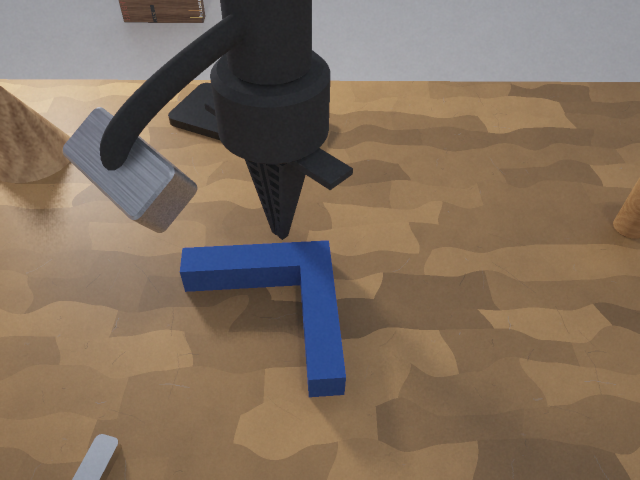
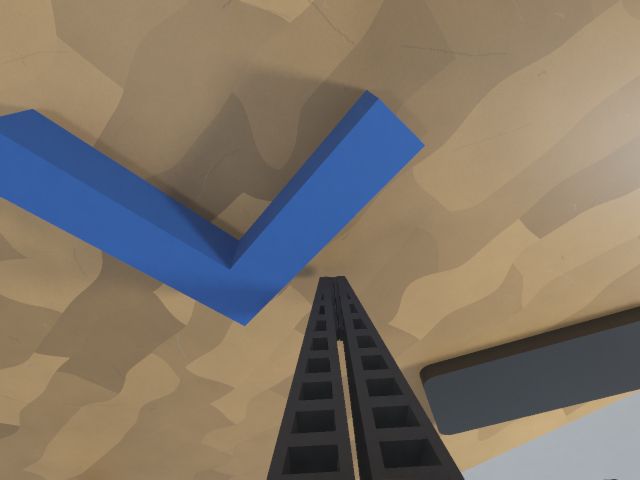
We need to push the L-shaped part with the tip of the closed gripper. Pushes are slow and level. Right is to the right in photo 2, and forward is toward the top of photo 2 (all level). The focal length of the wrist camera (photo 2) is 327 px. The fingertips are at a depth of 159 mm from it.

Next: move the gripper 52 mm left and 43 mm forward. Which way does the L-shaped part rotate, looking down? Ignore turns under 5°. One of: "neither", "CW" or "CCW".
neither
